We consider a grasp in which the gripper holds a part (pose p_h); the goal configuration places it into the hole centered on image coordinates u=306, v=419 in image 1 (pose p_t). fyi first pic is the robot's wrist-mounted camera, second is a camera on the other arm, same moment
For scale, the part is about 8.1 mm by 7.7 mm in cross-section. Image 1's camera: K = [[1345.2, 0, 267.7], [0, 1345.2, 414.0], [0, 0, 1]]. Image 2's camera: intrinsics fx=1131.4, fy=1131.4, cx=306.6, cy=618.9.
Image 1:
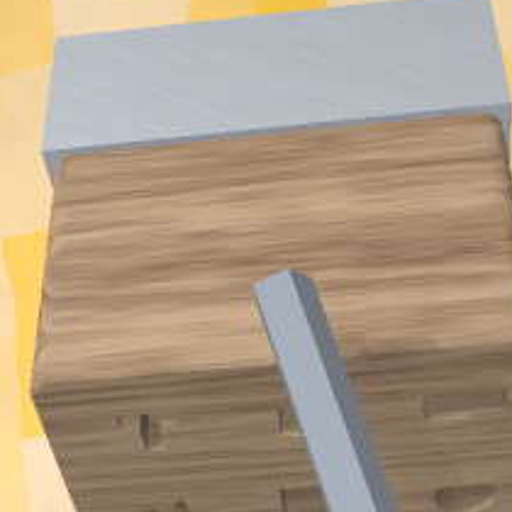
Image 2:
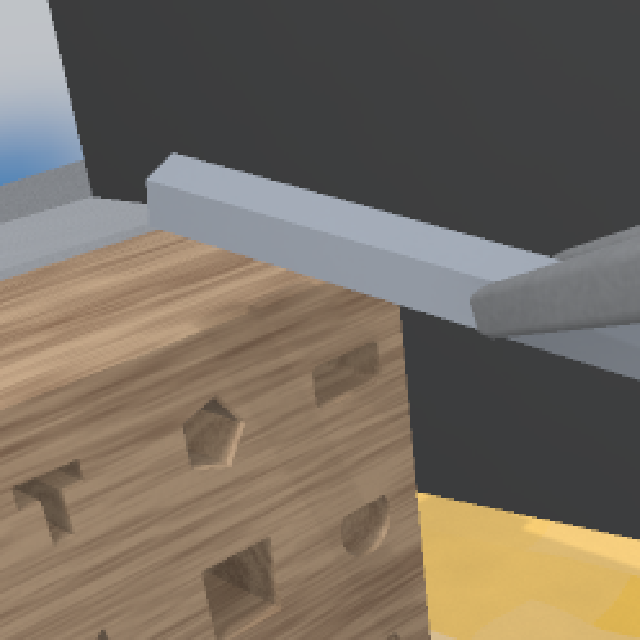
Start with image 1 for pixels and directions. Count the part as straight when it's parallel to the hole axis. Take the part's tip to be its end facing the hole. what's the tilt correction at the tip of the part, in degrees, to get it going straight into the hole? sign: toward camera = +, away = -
-12°
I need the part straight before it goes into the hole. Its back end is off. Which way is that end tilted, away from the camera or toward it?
Away from the camera.
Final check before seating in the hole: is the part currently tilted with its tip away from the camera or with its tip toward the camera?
It is tilted with its tip 12° toward the camera.
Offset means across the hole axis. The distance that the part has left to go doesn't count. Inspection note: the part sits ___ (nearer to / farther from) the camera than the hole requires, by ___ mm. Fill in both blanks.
Nearer to, 29 mm
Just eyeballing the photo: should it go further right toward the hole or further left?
It should go further right.
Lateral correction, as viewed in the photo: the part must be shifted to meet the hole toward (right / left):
Right
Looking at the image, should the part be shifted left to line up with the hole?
No
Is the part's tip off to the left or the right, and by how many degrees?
The left, 15°
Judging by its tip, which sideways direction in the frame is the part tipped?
Left
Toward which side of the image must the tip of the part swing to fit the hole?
Right
